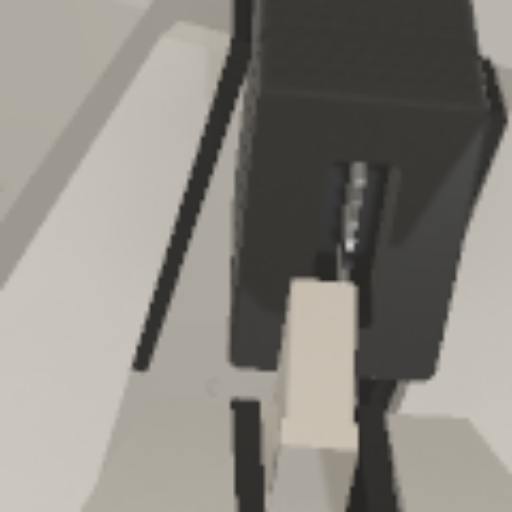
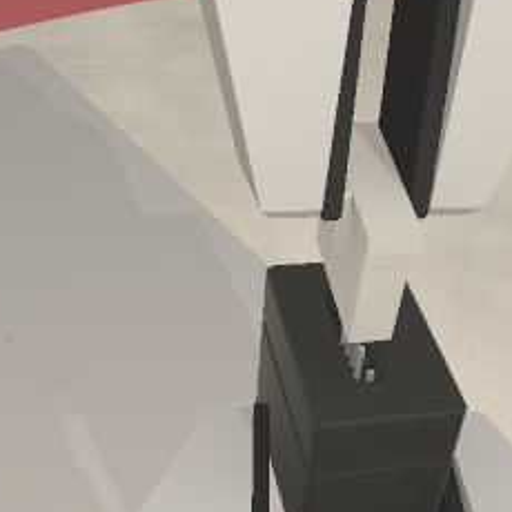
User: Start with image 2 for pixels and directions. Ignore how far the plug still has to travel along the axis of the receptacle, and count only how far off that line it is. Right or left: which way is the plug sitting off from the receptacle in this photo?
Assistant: left
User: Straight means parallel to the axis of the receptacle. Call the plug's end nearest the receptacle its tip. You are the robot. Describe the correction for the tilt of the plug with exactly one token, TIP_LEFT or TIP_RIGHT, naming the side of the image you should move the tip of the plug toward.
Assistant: TIP_RIGHT
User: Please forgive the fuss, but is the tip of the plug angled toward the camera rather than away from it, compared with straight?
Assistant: No
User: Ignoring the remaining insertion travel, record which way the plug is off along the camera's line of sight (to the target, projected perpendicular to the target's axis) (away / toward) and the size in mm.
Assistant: Toward, 3.4 mm
